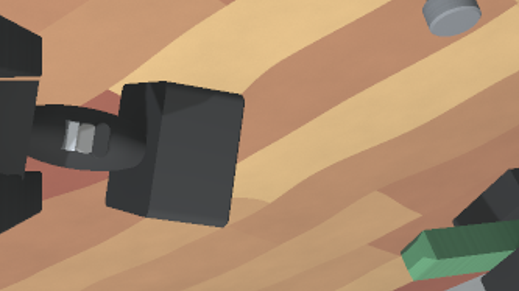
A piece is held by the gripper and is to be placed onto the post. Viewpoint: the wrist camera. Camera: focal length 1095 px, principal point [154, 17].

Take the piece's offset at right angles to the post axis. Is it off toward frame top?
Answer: Yes
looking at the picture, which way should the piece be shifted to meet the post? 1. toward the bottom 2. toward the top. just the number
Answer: 1
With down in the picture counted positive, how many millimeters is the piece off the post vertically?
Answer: -15.0 mm
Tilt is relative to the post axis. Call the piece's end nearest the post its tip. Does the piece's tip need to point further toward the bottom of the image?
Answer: No
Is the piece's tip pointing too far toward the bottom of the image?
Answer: Yes
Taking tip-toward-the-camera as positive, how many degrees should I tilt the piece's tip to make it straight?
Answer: -6 degrees
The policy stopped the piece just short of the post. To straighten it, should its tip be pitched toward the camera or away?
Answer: Its tip should be pitched away from the camera.
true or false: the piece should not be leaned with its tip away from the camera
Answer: false
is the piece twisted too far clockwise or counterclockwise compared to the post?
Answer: clockwise
